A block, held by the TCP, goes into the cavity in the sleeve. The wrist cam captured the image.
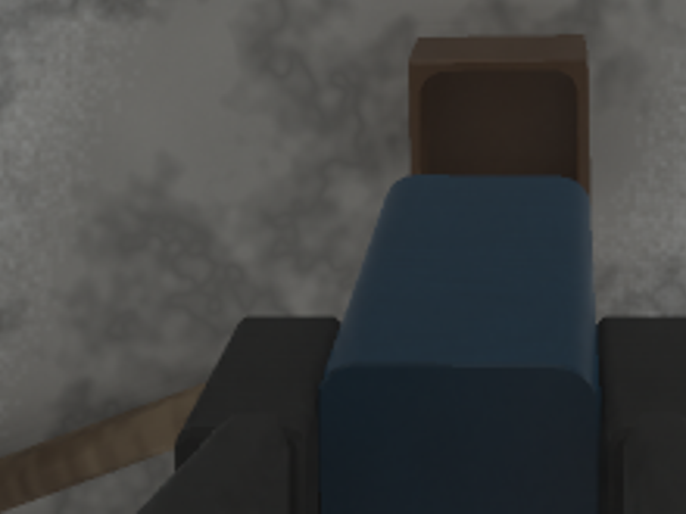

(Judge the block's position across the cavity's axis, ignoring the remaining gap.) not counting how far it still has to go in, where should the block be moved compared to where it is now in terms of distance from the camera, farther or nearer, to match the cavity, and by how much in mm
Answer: farther, 1.1 mm
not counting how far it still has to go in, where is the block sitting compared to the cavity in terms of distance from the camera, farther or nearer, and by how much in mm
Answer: nearer, 1.1 mm
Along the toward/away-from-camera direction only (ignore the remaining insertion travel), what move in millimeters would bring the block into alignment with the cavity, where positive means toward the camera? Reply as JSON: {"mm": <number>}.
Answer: {"mm": -1.1}
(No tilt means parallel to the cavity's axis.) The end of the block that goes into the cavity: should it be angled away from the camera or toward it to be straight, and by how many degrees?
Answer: Away from the camera, 4°
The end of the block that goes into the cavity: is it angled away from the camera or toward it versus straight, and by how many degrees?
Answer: Toward the camera, 4°
